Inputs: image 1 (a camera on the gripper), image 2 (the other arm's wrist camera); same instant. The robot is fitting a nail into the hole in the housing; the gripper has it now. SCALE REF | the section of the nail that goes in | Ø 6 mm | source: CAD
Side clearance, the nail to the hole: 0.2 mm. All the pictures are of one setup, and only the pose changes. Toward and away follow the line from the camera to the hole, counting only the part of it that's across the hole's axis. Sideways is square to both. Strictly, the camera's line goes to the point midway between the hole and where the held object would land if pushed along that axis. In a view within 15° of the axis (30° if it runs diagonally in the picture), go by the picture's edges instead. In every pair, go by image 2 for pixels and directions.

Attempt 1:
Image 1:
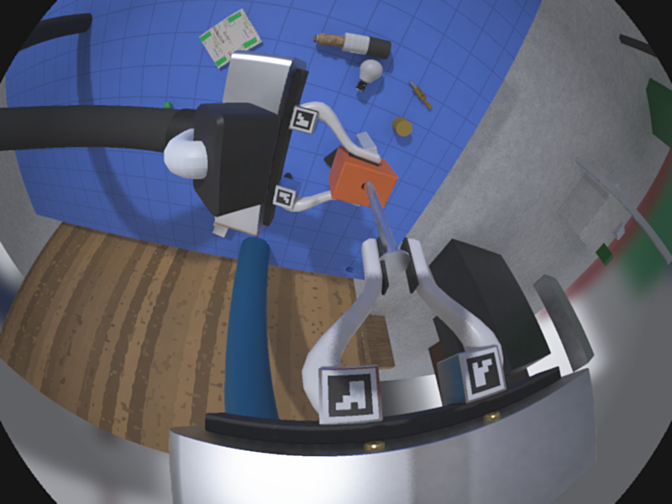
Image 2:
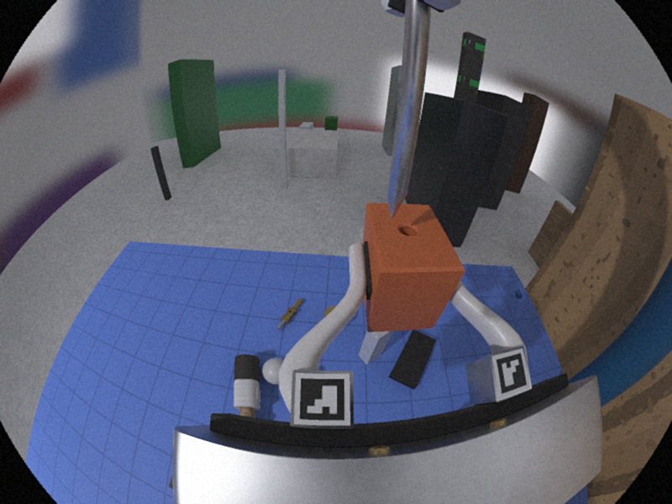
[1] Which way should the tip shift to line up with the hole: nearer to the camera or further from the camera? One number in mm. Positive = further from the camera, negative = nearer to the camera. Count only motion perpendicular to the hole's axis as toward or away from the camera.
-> +7.6
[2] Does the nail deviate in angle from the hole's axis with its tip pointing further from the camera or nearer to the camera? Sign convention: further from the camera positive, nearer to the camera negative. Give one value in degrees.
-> +2
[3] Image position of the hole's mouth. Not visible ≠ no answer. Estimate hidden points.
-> [408, 229]

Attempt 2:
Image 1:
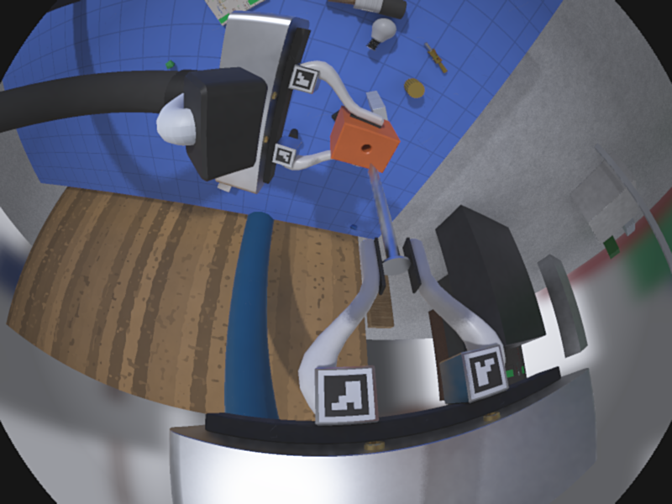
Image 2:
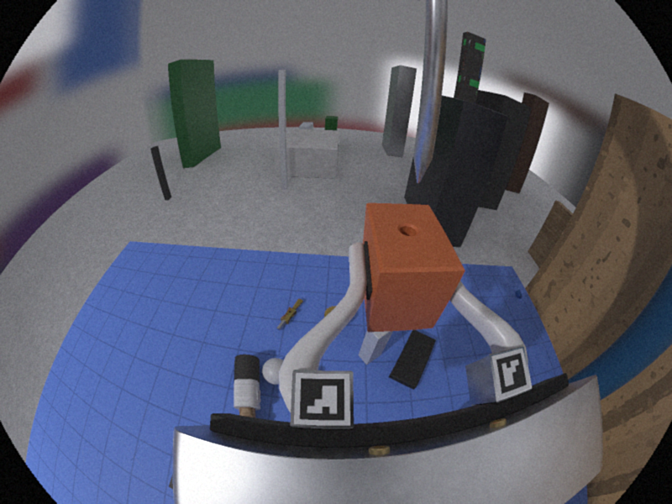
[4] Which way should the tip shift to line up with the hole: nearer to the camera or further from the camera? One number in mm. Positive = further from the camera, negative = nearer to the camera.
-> 0.0
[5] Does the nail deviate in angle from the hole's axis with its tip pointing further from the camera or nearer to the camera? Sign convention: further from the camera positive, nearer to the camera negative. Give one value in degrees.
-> 0
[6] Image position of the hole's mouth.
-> [408, 229]

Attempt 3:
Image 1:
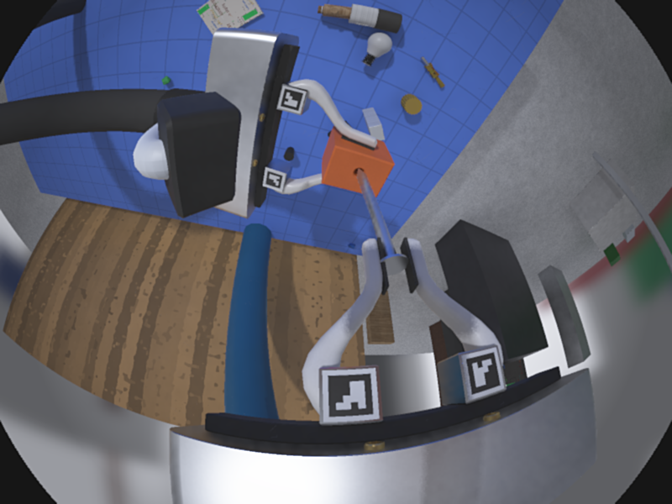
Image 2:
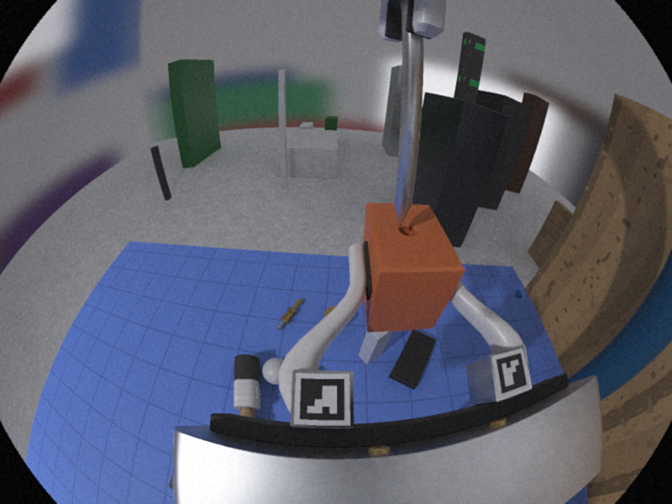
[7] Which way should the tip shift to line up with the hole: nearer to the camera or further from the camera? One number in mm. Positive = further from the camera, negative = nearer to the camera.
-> +3.5
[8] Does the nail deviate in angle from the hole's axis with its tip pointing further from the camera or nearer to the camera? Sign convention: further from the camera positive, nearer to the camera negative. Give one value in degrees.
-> -4
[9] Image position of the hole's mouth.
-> [408, 229]

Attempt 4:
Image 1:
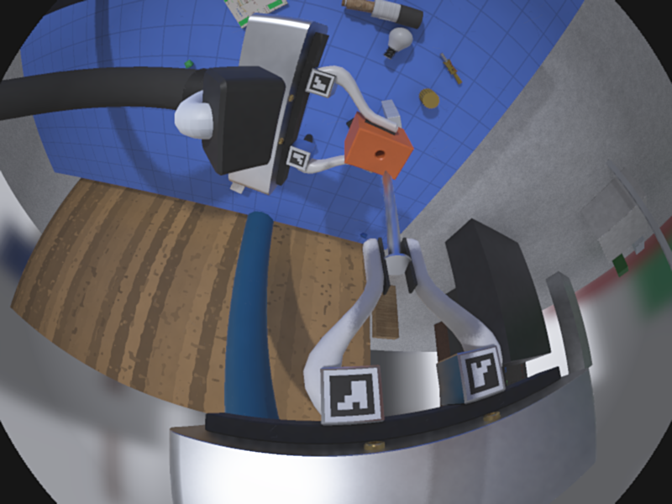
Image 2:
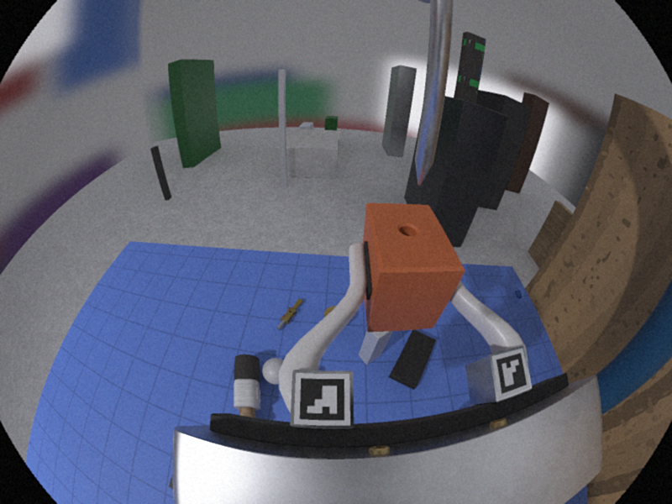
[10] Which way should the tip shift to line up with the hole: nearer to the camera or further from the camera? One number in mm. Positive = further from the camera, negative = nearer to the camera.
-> -2.7
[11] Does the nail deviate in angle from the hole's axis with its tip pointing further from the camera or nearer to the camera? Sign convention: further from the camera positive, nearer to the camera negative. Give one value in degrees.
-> +4
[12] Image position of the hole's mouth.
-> [408, 229]

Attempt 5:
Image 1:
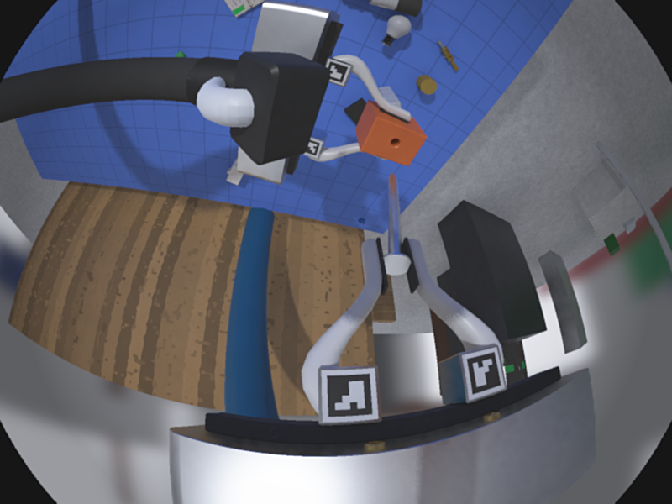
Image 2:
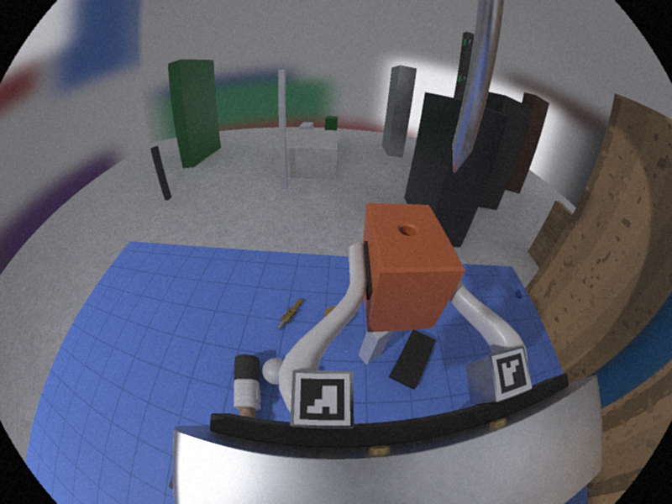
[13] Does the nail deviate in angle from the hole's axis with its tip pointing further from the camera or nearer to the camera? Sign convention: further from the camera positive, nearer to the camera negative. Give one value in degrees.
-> +12
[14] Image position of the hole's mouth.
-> [408, 229]
